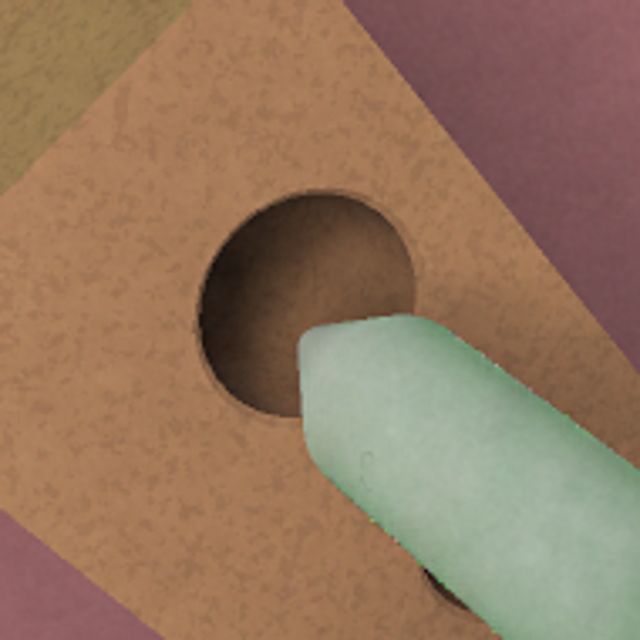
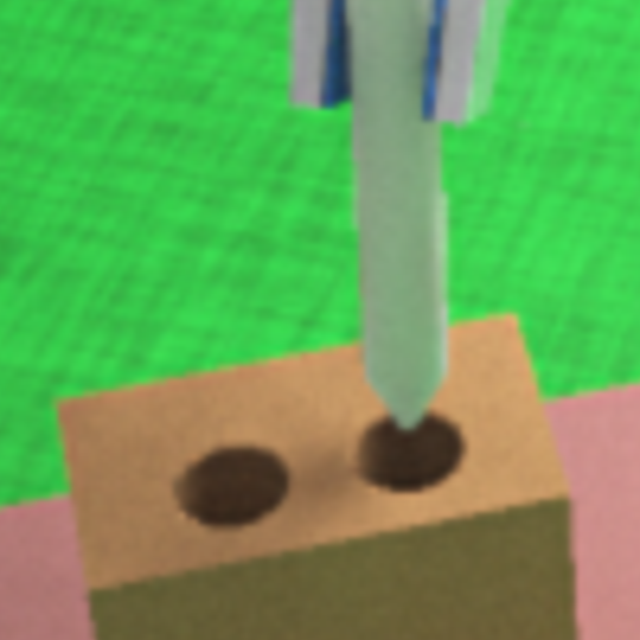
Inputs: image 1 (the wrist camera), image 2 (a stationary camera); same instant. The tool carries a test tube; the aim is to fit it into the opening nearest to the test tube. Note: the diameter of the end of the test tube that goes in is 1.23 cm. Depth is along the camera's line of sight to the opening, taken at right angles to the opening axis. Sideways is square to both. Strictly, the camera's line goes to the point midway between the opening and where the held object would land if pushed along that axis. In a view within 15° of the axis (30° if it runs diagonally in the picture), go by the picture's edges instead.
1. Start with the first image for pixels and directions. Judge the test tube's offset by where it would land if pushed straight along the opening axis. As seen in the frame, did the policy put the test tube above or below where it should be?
Below
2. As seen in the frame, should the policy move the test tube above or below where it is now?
Above
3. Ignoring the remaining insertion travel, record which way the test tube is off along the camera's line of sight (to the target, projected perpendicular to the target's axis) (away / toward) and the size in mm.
Toward, 0.7 mm
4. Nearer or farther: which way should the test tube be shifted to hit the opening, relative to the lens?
Farther
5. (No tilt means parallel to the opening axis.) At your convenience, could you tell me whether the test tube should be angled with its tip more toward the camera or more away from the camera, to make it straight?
Toward
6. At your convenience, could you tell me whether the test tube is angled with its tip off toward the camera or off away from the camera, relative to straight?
Away
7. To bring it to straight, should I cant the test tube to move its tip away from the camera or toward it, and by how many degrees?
Tip toward the camera, 2°
